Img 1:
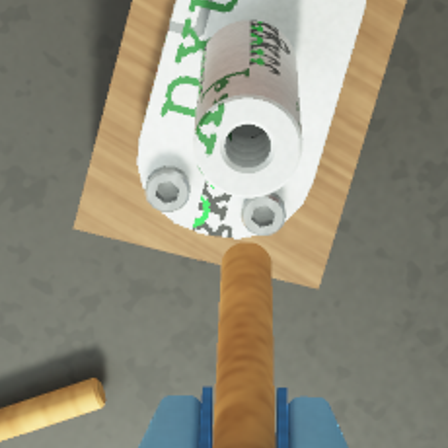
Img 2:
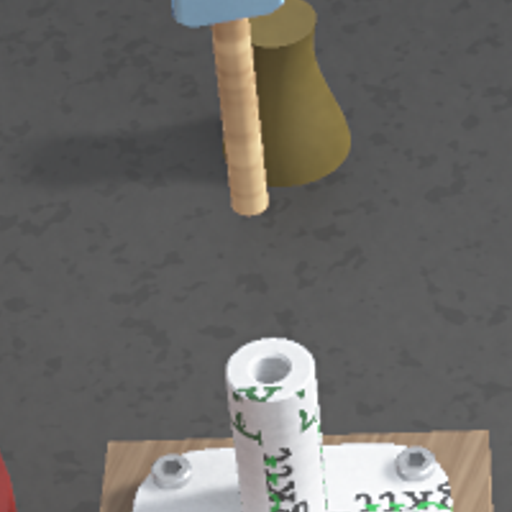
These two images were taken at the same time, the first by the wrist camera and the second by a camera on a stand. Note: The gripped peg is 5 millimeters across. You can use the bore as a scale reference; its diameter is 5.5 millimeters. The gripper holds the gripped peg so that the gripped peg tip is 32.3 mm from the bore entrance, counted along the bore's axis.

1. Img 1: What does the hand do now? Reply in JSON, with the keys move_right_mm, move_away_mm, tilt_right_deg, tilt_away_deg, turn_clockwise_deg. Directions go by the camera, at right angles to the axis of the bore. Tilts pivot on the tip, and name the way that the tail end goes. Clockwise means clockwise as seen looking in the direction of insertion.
{"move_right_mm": 0.0, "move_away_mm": 0.2, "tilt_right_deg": 0, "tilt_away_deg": 0, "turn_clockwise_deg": 0}
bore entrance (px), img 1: (247, 147)
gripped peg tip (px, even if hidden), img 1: (246, 262)
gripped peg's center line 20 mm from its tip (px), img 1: (245, 359)
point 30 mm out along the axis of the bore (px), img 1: (246, 254)
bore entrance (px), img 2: (269, 367)
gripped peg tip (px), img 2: (250, 206)
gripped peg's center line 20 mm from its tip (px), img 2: (238, 98)
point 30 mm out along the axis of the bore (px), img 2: (252, 218)
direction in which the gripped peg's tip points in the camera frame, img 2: [-0.02, 0.75, 0.66]
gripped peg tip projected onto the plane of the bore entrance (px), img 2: (268, 367)
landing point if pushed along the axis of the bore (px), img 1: (248, 146)
